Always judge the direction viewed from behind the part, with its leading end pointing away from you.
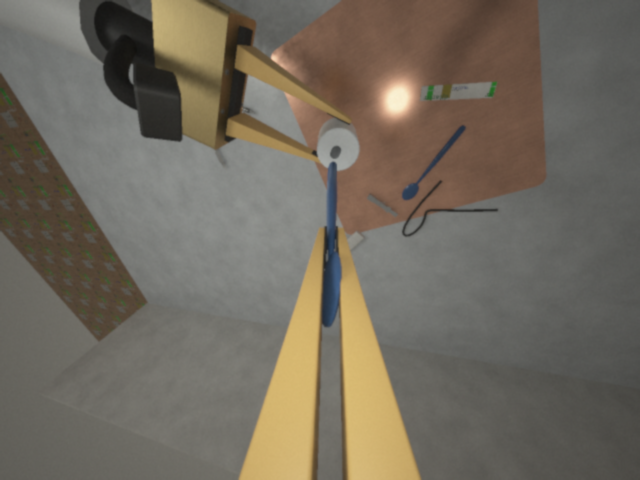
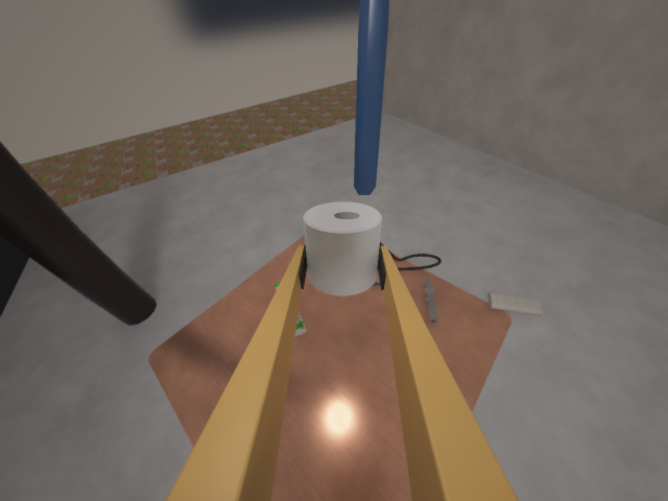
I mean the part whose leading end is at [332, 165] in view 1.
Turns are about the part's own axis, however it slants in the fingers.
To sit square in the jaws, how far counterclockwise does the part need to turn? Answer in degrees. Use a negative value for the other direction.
19
